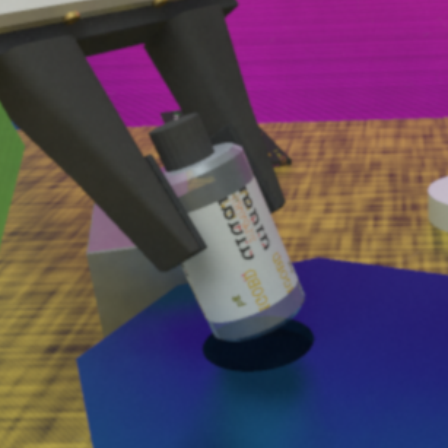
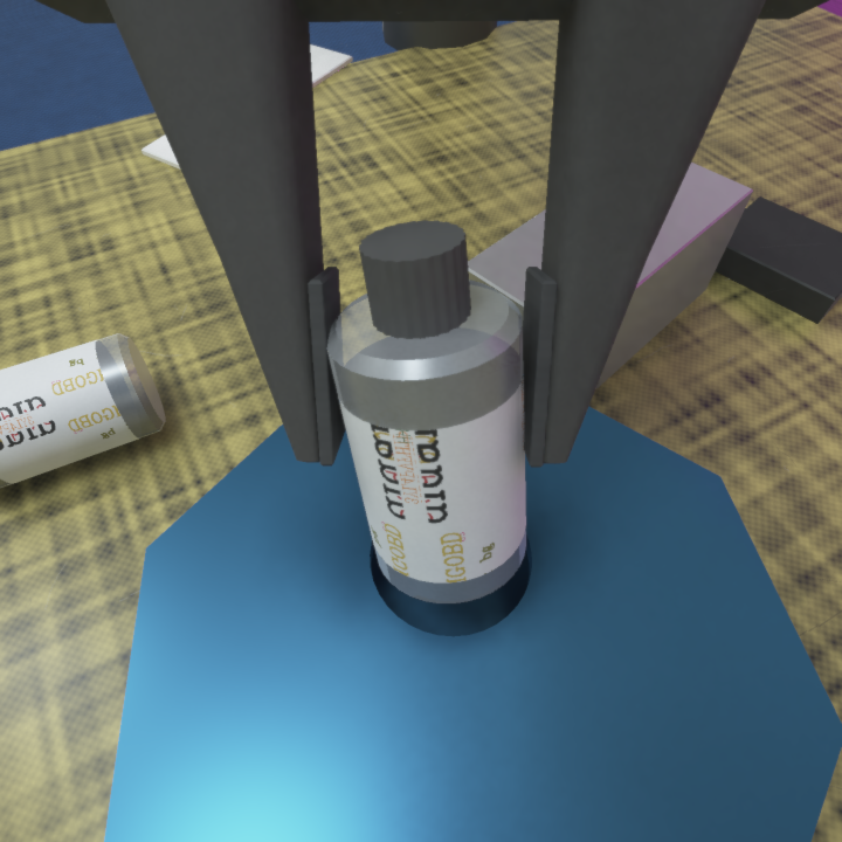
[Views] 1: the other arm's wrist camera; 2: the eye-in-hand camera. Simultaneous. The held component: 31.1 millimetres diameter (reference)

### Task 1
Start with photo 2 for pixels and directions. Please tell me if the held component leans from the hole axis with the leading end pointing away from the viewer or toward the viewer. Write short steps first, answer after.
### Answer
If it were straight, the held component would be seen about 24° from end-on
It's seen about 41° from end-on
Its tail end leans 41 - 24 = 17° away from the viewer, so its leading end points toward the viewer
So: Toward

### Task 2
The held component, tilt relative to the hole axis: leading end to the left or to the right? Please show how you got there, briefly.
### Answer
Leading end at [451, 546]
50 mm back along its center line: [424, 338]
If it were straight, that would be at [461, 400]
The difference has a component of 43.1 px to the left
At about 6.58 px/mm, that's 43.1 / 6.58 = 6.6 mm
Its tail end leans asin(6.6 / 50) = 8° that way, so its leading end points to the right
So: Right

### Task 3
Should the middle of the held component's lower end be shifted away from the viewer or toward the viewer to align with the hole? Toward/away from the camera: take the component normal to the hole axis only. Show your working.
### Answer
Photo 2: leading end at [451, 546], hole at [450, 554]
Photo 1: leading end at [261, 318], hole at [258, 342]
Let g be the gap along the axis, d the offset away from photo 2's camera, and s the offset to the right in photo 2
s ≈ 0.0 mm
In photo 2 it looks 1.5 mm out along the axis: 0.4 g + 0.92 d = 1.5
In photo 1 it looks 7.4 mm out along the axis: 0.87 g + 0.35 d + 0.34 s = 7.4
Solving: g = 9.5 mm, d = -2.5 mm
So: Away

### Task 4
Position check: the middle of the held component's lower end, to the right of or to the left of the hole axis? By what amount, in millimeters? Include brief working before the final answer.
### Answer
Leading end at [451, 546], hole at [450, 554]
Gap along the axis ≈ 9.5 mm
Pushed straight in, it lands at [449, 564]
Its miss has a component of 0.0 px to the right
Scale that way ≈ 4.48 px/mm
Offset = 0.0 / 4.48 = 0.0 mm
So: 0.0 mm
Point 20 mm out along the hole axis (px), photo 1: [252, 287]
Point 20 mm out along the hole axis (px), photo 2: [453, 512]
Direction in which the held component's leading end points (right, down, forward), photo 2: [0.12, 0.79, 0.60]
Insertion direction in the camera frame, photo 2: [0.01, 0.59, 0.81]
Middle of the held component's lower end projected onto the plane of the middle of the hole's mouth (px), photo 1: [264, 344]

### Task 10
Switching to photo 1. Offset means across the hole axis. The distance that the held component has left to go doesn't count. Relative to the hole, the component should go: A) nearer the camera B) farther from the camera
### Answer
B

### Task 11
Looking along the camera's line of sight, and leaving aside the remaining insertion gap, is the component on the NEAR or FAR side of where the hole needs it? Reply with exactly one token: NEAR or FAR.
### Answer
NEAR

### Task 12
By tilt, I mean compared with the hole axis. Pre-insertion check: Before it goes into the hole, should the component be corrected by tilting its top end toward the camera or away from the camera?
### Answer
Its top end should be tilted 6° toward the camera.

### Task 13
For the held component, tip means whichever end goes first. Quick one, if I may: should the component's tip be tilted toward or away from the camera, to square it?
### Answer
Away
